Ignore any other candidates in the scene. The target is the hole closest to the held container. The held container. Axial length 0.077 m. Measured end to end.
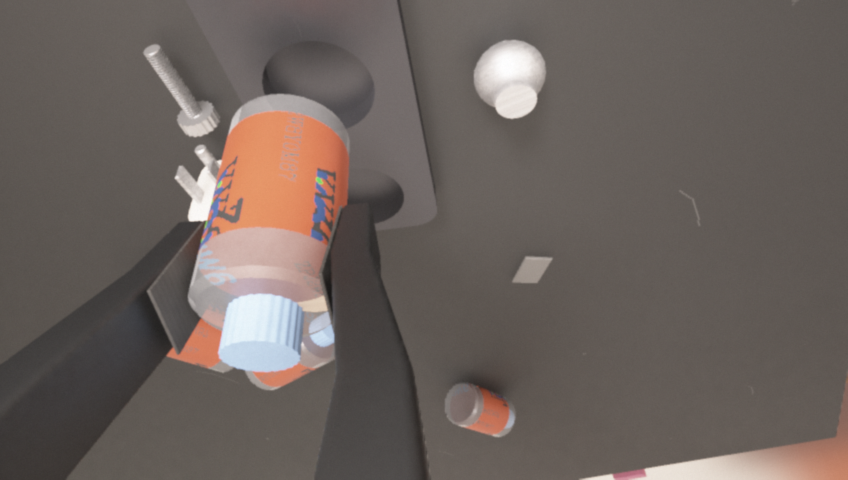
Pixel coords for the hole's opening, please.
[319, 90]
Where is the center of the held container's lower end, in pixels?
[291, 137]
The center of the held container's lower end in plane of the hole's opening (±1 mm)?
No
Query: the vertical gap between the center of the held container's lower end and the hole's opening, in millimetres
21.9
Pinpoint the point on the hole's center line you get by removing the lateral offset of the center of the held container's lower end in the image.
[315, 133]
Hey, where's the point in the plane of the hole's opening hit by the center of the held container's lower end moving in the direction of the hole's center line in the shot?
[298, 94]
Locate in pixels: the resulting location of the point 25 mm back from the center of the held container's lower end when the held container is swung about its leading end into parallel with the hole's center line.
[283, 194]
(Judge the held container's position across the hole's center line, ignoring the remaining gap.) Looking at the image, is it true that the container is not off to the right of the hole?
Yes
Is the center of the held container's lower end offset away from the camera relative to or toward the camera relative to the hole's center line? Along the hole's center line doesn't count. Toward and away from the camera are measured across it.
Away
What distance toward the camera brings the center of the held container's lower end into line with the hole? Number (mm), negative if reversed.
3.4
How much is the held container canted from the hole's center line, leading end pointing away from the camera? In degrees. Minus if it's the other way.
0
